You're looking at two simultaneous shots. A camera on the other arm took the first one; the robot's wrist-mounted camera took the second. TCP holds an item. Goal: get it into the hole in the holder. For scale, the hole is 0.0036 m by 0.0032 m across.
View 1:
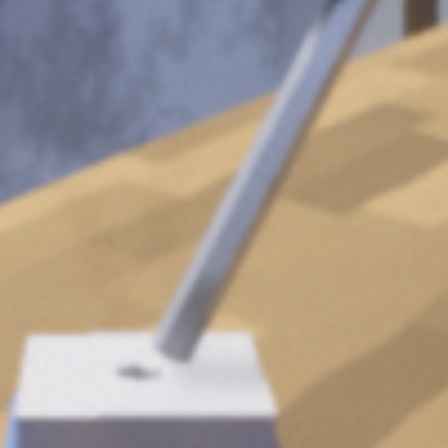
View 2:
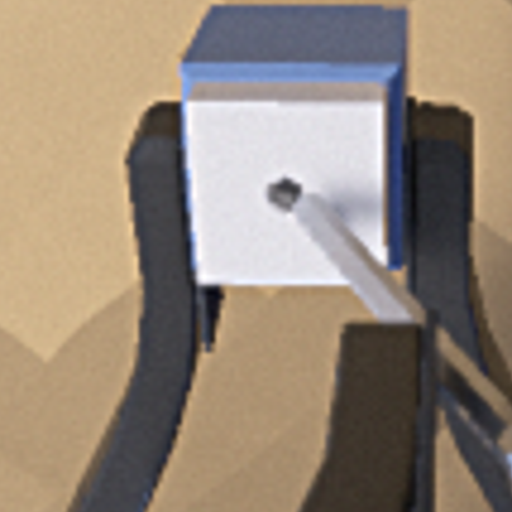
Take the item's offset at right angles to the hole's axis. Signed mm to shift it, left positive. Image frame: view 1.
2 mm
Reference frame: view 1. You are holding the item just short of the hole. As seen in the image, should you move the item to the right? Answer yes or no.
No
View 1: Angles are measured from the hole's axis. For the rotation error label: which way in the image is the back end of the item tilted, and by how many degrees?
Right, 26°
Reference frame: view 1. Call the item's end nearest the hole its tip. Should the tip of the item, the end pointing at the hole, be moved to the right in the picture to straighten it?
Yes
